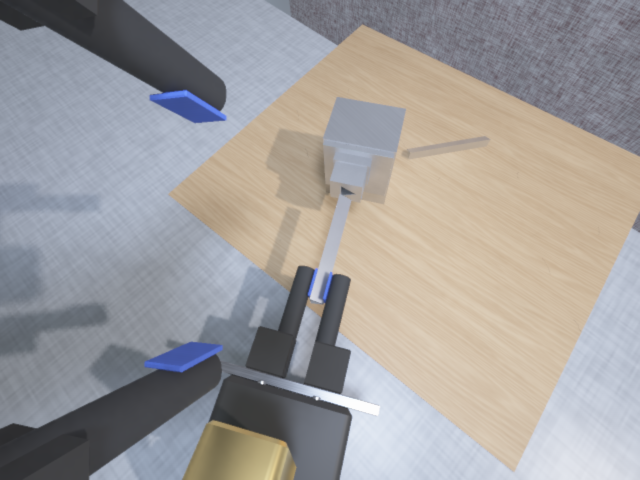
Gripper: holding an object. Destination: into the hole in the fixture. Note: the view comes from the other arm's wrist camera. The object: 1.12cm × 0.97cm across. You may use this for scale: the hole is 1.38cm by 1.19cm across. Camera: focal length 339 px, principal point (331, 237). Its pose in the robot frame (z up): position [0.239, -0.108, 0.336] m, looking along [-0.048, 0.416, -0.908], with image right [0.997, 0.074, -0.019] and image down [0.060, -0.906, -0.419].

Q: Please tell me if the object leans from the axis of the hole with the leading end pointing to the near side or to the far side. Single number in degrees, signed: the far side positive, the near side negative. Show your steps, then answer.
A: If it were straight, the object would be seen about 59° from end-on
It's seen about 59° from end-on
Its back end leans 59 - 59 = 0°
Final answer: 0
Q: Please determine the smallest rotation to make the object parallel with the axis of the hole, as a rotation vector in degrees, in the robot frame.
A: [0, 0, 0]
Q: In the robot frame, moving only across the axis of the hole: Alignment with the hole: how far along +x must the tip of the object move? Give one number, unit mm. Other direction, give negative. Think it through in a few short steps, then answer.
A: Move right ≈ 0.1 mm, along [0.98, -0.17, -0.13]
Move to the far side ≈ 0.7 mm, along [-0.13, 0.02, -0.99]
x: 0.1 × 0.98 + 0.7 × -0.13 = 0.0 mm
Final answer: 0.0
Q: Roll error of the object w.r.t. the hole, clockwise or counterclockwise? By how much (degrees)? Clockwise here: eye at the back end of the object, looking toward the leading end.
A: Unclear from this view: probably between 5 deg clockwise and 28 deg counterclockwise. I'd look again from closer, or from another side.
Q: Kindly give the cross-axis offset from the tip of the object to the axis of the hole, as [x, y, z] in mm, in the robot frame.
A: [0.0, 0.0, -0.7]
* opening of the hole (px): (345, 192)
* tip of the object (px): (343, 198)
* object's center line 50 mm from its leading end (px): (328, 254)
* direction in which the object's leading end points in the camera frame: [0.25, -0.88, 0.40]
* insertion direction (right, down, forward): [0.25, -0.88, 0.40]
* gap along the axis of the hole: 6.2 mm
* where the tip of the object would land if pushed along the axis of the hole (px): (345, 191)
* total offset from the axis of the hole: 0.7 mm
